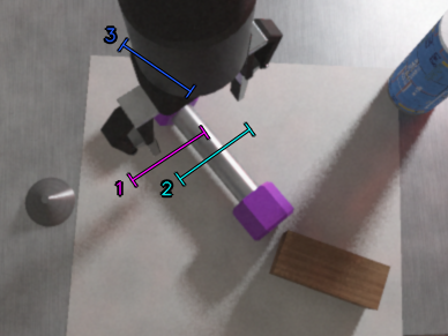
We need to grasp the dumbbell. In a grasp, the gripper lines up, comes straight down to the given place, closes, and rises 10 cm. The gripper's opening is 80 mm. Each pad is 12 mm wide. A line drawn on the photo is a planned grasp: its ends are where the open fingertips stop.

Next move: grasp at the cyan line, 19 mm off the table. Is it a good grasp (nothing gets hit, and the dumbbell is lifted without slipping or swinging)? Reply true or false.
true
